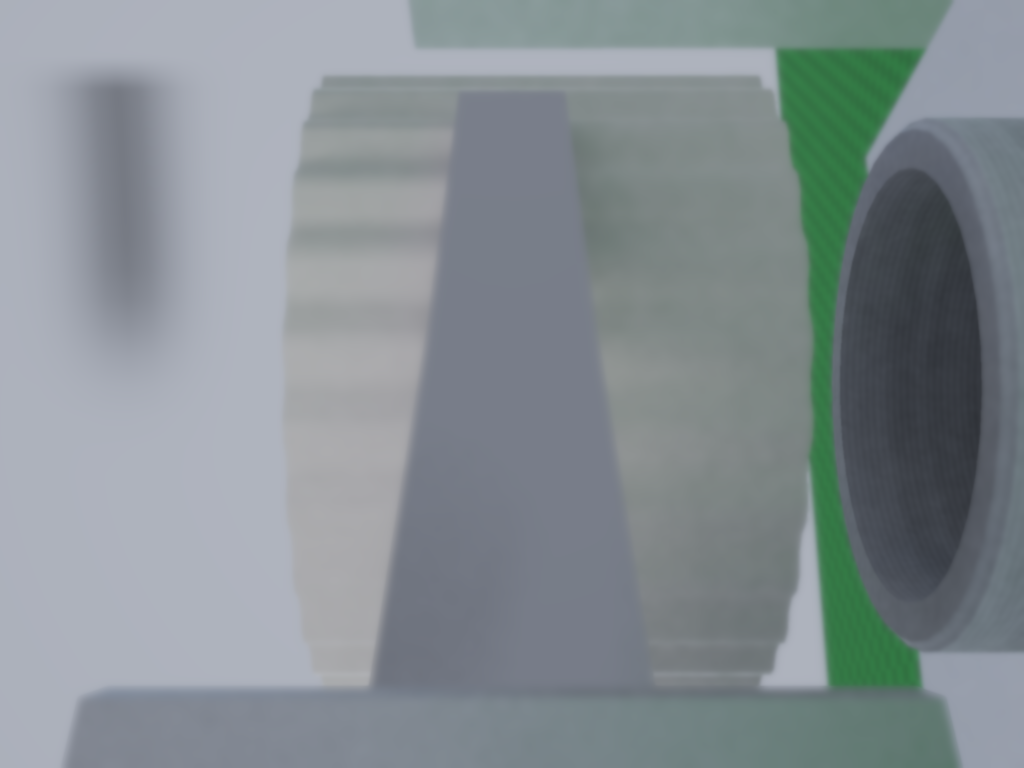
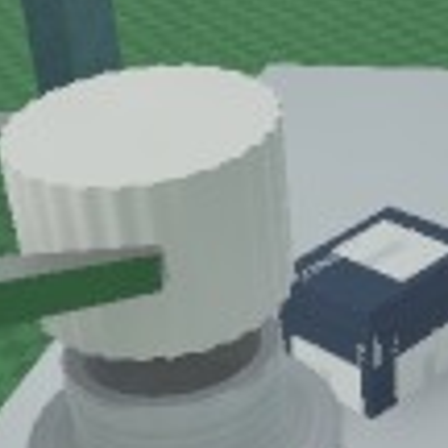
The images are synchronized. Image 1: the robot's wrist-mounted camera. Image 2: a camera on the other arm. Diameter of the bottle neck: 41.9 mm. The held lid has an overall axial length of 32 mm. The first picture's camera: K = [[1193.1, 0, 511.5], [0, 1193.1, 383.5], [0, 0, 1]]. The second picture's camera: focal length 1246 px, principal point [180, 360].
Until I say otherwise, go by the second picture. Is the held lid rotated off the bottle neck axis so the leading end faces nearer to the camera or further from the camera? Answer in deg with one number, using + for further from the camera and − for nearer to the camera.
0

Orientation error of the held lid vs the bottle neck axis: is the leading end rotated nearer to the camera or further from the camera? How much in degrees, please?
0°

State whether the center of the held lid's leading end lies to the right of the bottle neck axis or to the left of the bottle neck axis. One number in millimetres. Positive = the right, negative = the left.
0

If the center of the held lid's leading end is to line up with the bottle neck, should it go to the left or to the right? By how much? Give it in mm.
0 mm
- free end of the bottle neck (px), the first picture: [898, 385]
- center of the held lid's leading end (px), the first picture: [738, 381]
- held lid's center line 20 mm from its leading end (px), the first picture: [488, 381]
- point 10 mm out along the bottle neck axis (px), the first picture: [773, 385]
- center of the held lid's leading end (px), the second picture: [163, 284]
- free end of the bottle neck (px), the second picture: [170, 342]
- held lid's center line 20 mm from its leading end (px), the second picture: [148, 185]
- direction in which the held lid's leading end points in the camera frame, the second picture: [0.12, 0.81, 0.57]
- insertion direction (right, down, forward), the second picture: [0.12, 0.82, 0.57]
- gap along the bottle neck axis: 13 mm
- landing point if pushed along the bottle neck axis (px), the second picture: [172, 342]
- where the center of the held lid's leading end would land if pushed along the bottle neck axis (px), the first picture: [897, 381]
